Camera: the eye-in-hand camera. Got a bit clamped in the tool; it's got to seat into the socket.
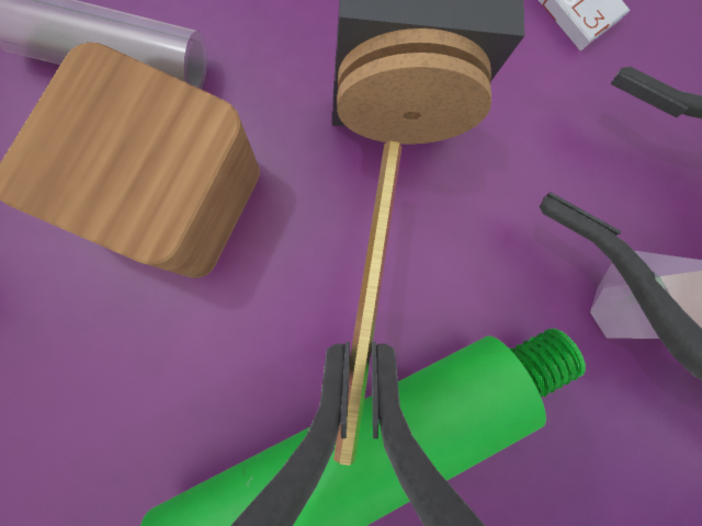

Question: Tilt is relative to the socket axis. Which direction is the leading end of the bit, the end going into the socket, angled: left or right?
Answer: right
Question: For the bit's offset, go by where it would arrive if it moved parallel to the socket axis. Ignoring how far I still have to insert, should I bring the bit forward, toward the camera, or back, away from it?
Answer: I should bring it back.
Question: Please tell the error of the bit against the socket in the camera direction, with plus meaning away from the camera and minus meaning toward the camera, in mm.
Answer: -2 mm
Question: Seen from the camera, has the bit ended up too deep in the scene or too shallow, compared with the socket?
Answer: Too shallow
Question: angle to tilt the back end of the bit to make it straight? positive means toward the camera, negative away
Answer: -7°
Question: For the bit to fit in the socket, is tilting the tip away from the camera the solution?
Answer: No
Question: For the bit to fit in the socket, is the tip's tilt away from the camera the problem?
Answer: Yes
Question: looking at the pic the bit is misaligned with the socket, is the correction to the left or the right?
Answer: to the right
